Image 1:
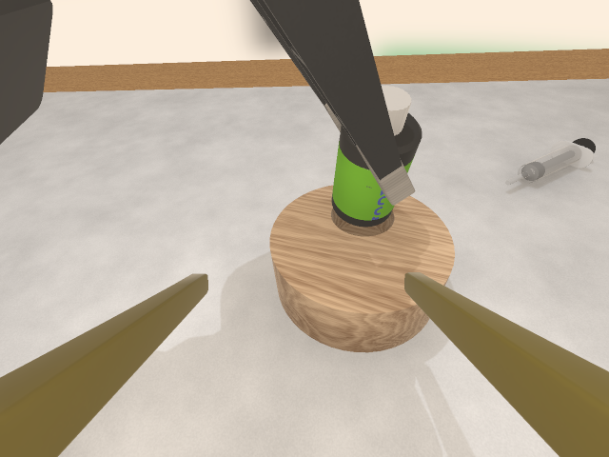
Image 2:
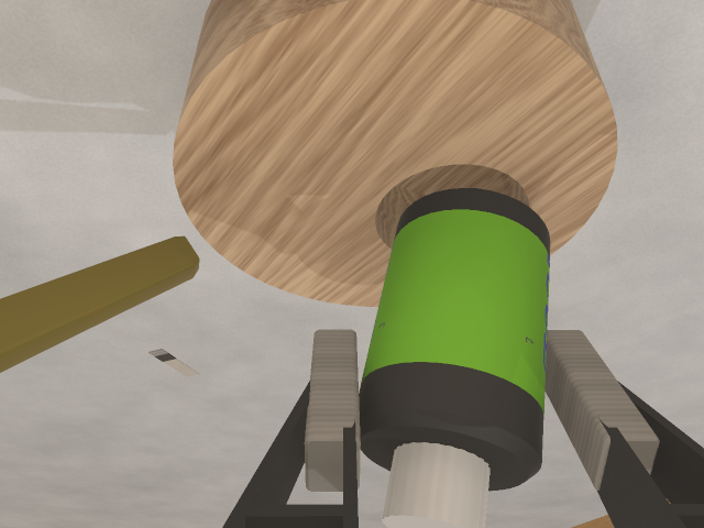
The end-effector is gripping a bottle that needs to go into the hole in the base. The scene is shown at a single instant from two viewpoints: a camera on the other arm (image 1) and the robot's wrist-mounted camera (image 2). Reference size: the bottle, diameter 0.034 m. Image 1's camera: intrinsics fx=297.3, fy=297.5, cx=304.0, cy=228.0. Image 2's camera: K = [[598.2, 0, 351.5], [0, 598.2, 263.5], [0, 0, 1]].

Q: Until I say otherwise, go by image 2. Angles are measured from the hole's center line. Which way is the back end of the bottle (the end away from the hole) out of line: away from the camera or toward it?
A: Toward it

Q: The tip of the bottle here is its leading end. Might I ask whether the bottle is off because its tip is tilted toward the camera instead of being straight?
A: No

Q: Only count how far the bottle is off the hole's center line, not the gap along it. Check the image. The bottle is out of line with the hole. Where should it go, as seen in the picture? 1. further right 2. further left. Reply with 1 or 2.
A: 2

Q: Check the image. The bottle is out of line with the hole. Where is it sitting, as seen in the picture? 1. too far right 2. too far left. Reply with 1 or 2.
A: 1

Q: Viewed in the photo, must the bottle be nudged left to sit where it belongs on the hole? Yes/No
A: Yes

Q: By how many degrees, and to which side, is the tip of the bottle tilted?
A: 13° to the right

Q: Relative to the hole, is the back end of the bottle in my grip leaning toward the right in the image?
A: No

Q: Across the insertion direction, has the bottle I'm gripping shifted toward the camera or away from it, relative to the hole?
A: It has shifted away from the camera.

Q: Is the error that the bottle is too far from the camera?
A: Yes
